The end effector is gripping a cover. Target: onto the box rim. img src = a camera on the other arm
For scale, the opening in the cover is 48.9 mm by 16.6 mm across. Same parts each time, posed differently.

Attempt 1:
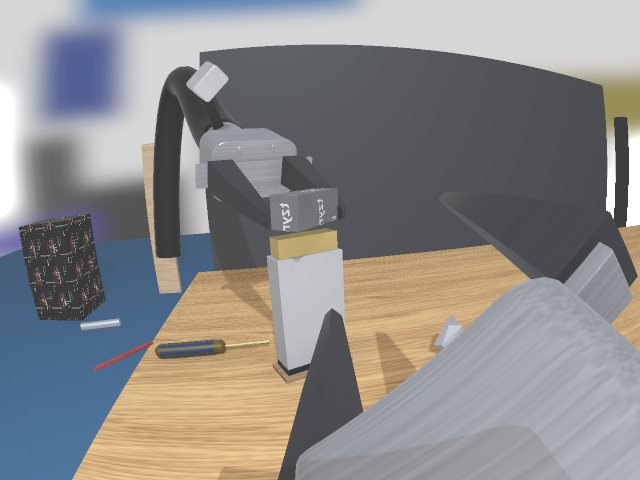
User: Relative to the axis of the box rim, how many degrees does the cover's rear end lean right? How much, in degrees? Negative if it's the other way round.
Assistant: +1.0
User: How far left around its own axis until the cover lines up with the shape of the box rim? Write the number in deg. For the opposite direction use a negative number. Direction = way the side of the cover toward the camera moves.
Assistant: +29.8
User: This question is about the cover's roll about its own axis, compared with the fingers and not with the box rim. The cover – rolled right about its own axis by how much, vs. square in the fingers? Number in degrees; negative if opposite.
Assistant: +29.8
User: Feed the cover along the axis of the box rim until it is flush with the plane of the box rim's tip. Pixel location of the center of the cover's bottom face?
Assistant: [308, 236]
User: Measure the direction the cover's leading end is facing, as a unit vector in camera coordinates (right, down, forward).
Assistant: [0.04, 0.98, 0.20]

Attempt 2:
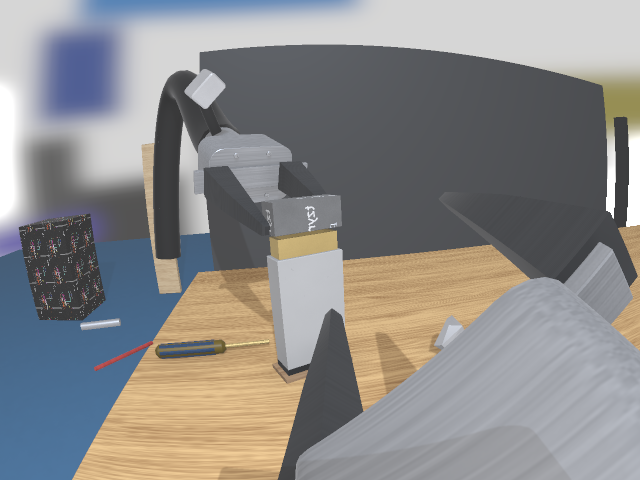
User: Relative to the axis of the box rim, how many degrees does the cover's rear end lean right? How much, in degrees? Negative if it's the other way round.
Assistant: 0.0
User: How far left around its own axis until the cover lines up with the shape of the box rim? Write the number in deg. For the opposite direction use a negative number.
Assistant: 0.0
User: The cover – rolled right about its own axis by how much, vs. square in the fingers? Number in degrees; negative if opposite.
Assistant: 0.0
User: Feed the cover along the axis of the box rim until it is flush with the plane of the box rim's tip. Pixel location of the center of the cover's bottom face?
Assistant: [303, 233]
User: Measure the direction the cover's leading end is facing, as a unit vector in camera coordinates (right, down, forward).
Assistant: [0.06, 0.98, 0.19]

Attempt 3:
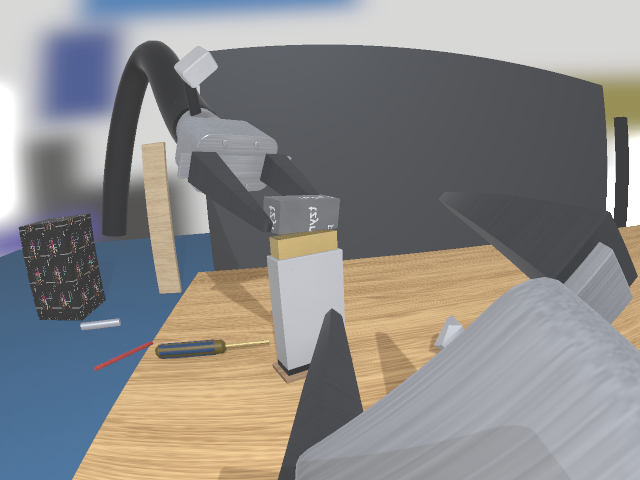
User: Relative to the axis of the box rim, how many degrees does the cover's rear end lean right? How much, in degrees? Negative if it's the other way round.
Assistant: +7.3
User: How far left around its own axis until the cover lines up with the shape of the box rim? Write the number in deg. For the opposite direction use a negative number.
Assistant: +10.7
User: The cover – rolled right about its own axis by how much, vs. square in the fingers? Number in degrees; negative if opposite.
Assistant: 0.0
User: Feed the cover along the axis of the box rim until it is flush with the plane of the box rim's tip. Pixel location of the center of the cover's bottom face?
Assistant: [301, 233]
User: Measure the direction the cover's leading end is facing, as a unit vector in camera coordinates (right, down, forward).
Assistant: [-0.07, 0.97, 0.23]

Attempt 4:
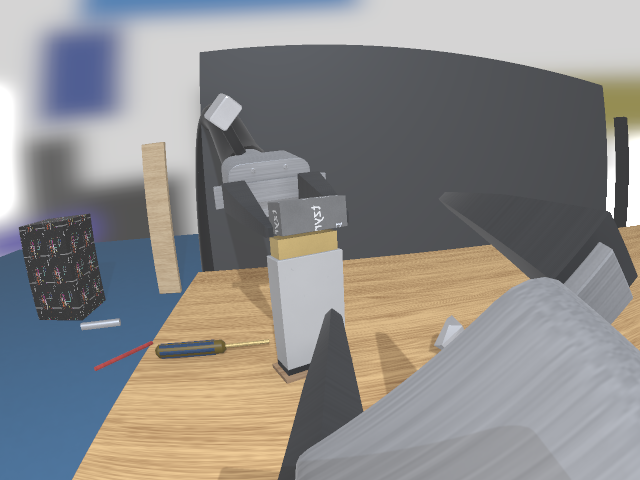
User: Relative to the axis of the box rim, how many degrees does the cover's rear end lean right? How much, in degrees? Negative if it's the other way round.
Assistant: -1.3
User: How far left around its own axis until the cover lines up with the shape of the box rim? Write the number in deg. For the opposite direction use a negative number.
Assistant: +0.9
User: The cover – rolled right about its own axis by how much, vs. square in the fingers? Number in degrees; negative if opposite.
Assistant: +9.8
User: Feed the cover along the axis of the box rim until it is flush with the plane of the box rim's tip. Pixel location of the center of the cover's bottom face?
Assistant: [309, 232]
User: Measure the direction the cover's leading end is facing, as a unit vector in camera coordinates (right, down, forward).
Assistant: [0.08, 0.99, 0.15]

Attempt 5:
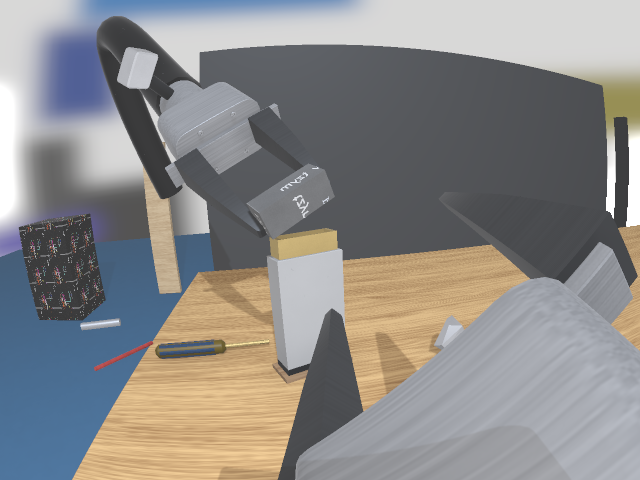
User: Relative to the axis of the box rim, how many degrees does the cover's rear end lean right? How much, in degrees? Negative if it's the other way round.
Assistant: -17.5
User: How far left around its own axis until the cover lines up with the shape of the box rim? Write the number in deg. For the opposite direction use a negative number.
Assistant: 0.0
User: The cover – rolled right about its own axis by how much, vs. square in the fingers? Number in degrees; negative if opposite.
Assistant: 0.0
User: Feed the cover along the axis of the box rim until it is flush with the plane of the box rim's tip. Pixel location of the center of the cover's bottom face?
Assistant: [298, 235]
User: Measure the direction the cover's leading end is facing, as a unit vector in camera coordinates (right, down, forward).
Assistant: [0.32, 0.74, 0.59]

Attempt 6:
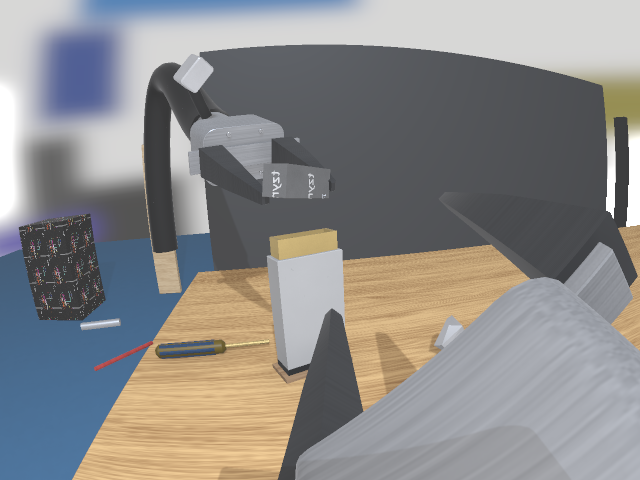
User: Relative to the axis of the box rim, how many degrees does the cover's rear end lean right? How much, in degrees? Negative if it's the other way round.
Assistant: +6.3
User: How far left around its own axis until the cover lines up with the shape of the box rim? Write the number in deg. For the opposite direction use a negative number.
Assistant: +26.8
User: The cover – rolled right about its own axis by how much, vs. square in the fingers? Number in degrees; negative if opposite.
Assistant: +25.0
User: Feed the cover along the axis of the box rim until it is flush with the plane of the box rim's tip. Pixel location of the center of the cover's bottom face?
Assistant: [299, 232]
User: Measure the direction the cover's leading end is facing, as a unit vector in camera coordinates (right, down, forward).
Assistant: [-0.05, 0.99, 0.13]

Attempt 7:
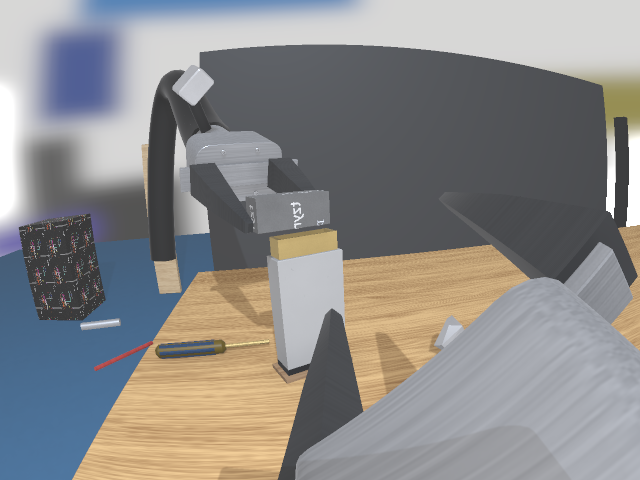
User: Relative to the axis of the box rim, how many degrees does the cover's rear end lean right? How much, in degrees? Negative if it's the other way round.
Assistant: +0.7
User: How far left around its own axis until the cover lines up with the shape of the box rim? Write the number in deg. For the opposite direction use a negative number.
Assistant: 0.0
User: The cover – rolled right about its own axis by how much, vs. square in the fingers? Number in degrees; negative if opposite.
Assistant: 0.0
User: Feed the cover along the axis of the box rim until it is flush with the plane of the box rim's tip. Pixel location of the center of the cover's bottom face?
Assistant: [290, 237]
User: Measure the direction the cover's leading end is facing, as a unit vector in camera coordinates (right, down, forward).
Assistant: [0.04, 0.98, 0.20]
